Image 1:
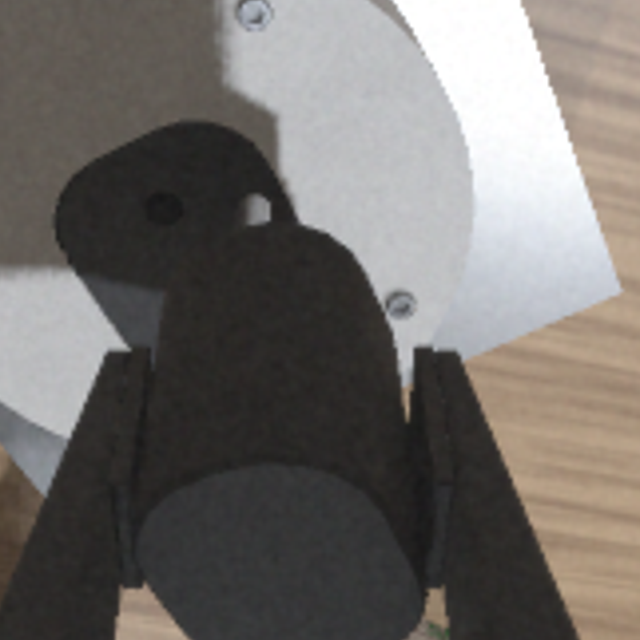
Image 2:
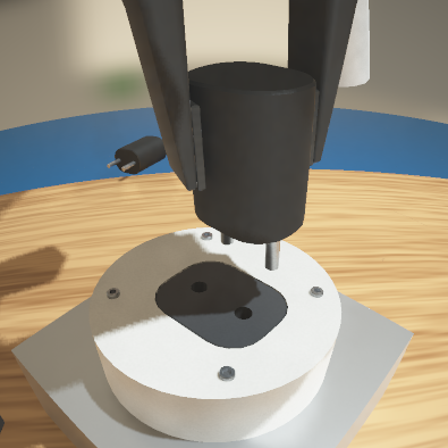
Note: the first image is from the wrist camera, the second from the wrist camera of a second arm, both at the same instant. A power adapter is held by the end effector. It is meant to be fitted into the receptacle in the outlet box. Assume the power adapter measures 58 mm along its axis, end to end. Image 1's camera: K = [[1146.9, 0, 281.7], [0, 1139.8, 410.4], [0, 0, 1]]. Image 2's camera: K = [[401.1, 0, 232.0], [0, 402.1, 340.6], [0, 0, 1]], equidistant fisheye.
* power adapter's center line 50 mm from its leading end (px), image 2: [248, 104]
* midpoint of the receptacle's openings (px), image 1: [195, 260]
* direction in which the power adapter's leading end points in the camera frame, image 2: [0.03, 0.61, 0.79]

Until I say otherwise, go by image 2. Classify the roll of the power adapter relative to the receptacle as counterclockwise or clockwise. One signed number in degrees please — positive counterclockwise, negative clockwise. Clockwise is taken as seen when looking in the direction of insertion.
-3
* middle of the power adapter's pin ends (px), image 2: [248, 254]
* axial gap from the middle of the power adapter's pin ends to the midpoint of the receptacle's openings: 11.3 mm

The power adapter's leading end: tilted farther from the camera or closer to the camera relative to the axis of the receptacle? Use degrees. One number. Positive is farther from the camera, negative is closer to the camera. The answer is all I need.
5

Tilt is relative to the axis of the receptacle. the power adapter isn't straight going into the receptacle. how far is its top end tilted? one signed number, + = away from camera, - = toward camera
-5°

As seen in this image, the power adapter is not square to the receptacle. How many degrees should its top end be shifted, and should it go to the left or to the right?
3 degrees, to the right

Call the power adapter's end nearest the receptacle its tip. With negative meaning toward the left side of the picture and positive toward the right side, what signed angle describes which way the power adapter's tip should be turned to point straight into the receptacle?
-3°
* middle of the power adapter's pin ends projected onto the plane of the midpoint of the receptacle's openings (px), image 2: [247, 281]

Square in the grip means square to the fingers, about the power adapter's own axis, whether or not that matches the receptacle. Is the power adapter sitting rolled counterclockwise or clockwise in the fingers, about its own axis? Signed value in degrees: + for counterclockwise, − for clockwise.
23
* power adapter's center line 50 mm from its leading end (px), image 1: [282, 521]
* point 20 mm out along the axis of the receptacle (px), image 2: [221, 247]
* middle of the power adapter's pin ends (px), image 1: [282, 263]

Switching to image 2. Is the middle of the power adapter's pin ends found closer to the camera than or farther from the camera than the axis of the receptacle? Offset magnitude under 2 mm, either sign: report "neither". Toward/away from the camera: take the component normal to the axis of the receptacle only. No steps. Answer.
farther

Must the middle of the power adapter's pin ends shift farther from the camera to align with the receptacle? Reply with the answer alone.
no
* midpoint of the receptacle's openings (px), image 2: [220, 299]
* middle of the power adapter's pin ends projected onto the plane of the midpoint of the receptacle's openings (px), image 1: [275, 225]
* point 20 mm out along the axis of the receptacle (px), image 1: [198, 333]
